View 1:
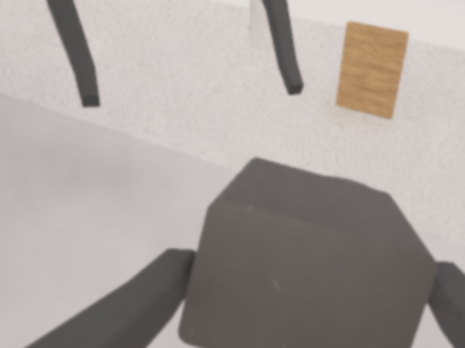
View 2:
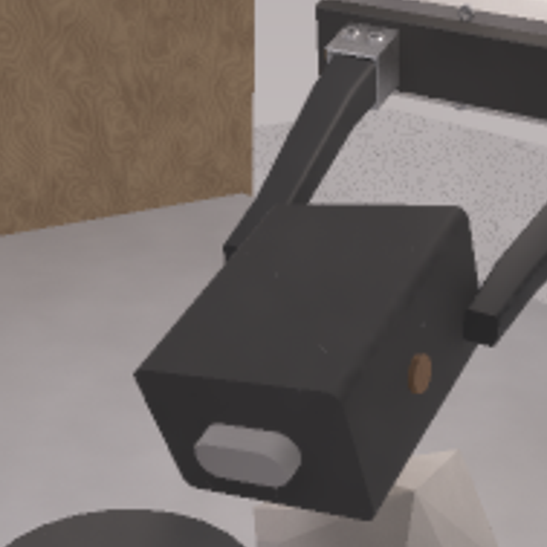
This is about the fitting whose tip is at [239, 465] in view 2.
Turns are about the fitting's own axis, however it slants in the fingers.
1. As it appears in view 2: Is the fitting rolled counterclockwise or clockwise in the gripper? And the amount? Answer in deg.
counterclockwise, 13°
